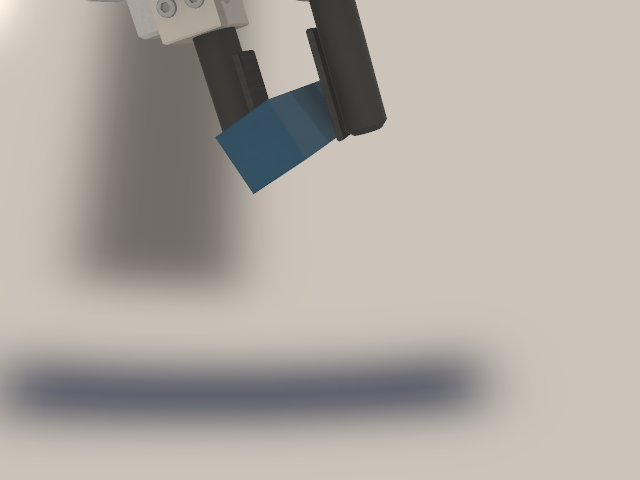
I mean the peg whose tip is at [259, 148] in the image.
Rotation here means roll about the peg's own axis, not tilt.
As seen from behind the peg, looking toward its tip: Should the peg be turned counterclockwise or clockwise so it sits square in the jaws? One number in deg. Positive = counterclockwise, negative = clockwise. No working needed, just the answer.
17.8
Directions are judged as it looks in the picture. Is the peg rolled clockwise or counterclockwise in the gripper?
counterclockwise
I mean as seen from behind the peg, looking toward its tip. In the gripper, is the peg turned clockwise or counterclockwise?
clockwise
